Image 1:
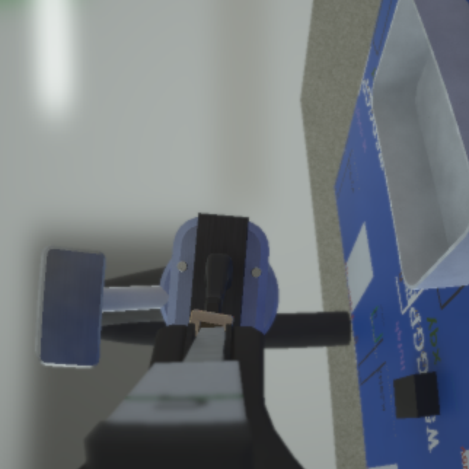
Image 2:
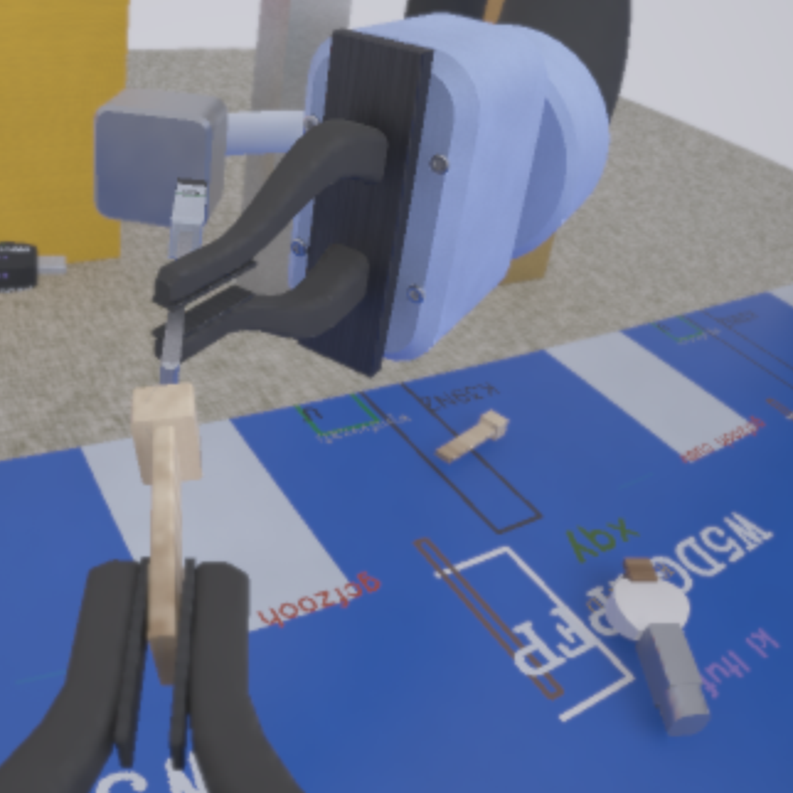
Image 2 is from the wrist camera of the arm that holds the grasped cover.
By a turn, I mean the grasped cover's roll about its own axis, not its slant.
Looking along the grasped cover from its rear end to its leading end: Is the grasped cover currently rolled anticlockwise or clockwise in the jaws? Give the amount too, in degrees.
anticlockwise, 4.9°
